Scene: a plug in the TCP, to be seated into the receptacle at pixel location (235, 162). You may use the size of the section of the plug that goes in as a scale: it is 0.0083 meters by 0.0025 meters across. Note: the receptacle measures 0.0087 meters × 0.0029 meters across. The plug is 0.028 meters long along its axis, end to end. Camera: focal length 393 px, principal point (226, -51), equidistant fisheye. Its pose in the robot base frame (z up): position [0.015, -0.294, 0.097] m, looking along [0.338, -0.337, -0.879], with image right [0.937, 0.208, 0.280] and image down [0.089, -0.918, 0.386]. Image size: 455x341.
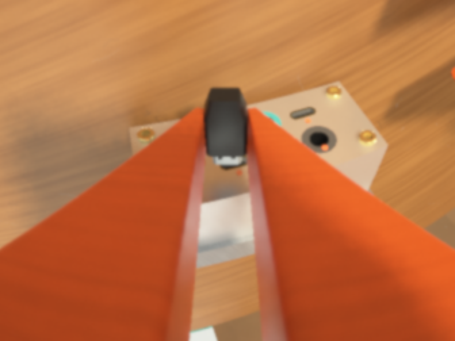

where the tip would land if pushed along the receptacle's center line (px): (227, 175)

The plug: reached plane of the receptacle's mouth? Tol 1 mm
no

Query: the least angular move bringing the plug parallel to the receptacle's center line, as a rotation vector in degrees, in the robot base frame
[3, 1, 0]
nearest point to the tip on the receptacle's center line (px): (235, 149)
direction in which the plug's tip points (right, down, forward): [0.02, 0.93, 0.36]
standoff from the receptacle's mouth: 7.6 mm

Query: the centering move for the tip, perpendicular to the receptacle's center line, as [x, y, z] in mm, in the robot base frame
[3.6, 0.8, -3.9]

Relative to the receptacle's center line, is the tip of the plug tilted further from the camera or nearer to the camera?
nearer

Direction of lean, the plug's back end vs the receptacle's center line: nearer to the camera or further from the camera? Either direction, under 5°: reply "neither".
neither
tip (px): (227, 161)

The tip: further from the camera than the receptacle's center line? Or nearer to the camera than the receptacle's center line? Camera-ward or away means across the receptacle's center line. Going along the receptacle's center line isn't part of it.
nearer

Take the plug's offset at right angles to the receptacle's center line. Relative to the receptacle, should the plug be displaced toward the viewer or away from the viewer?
Away from the viewer
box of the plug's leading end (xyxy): [213, 158, 241, 164]

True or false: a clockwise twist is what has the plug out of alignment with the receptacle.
True
